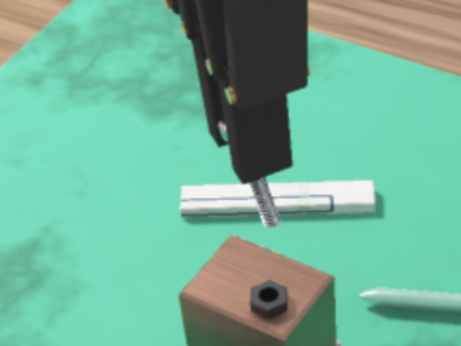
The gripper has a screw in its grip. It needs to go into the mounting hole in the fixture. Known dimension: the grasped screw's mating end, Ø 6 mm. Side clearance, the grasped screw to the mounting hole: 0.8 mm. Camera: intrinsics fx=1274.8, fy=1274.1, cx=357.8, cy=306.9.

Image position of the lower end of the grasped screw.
(272, 222)

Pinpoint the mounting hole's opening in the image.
(268, 294)

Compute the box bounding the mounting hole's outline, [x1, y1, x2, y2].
[258, 287, 278, 302]

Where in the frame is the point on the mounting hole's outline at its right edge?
(278, 293)

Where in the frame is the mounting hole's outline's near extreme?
(269, 302)

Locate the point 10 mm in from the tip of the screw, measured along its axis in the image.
(264, 200)

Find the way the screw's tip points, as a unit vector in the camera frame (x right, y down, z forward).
[0.23, 0.69, 0.68]

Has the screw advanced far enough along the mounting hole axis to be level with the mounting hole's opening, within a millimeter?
no

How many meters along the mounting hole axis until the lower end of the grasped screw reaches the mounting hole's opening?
0.0331 m

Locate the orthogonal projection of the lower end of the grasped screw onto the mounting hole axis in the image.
(262, 230)

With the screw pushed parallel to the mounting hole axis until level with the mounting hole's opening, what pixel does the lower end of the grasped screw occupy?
(278, 287)

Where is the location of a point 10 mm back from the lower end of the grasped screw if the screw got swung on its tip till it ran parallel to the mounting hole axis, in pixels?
(271, 201)

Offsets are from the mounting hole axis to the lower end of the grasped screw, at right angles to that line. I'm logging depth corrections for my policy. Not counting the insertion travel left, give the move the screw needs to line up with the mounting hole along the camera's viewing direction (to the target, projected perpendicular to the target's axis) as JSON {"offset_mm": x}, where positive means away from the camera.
{"offset_mm": -3.1}

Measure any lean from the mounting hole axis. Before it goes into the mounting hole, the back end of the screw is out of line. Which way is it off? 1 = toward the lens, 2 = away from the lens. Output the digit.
2

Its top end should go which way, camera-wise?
Toward the camera.

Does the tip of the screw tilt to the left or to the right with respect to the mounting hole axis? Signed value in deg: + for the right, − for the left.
12

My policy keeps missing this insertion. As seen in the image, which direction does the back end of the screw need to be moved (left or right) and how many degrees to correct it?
Right, 12 degrees
